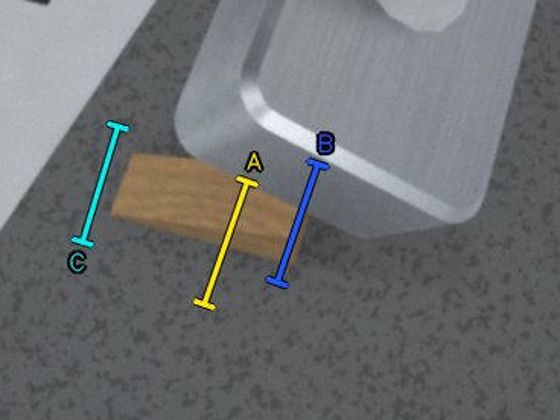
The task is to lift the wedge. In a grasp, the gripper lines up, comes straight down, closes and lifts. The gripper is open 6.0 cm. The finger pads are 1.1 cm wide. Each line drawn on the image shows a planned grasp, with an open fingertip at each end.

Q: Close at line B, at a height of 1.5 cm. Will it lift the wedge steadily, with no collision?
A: Yes
